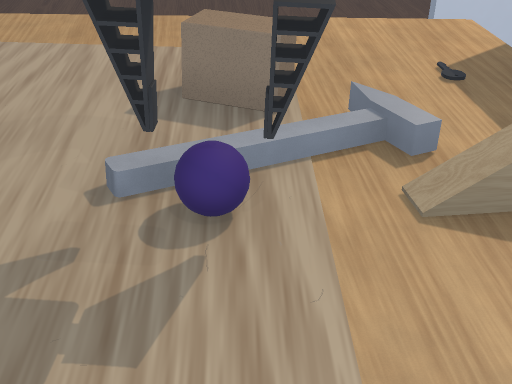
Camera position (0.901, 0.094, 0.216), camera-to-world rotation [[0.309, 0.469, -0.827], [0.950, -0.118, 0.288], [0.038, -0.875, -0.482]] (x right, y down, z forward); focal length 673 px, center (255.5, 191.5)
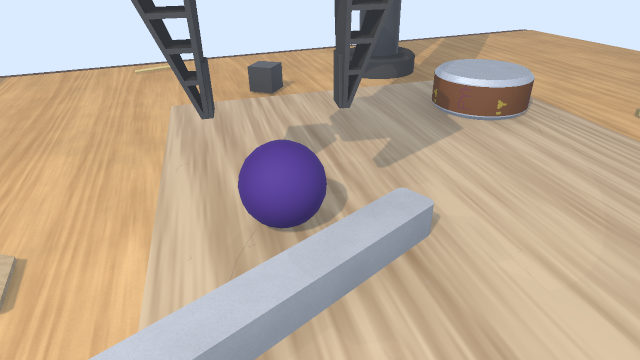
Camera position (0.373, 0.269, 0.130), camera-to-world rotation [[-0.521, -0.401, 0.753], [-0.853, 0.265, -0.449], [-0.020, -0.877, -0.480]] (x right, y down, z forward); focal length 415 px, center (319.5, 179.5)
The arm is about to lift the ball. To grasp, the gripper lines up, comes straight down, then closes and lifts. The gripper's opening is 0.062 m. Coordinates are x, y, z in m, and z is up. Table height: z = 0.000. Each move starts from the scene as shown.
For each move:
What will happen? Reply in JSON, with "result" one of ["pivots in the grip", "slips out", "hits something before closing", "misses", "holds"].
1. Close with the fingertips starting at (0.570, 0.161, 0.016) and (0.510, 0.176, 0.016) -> {"result": "hits something before closing"}
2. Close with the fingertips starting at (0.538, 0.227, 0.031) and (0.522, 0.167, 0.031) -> {"result": "slips out"}
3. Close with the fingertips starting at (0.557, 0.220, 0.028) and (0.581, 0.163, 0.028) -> {"result": "slips out"}
